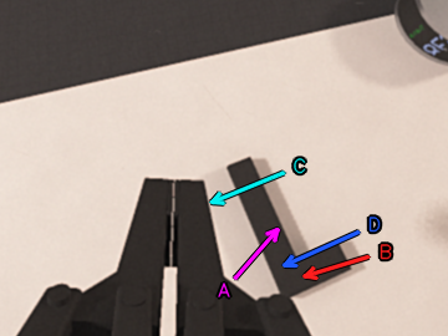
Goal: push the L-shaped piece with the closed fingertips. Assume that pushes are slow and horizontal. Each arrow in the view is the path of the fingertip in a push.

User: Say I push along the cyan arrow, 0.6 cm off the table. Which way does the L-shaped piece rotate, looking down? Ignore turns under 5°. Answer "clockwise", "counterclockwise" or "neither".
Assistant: counterclockwise

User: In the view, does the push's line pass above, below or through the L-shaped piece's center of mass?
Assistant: Above it

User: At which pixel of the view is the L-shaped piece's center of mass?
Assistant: (279, 233)

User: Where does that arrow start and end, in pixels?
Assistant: From (283, 173) to (212, 202)
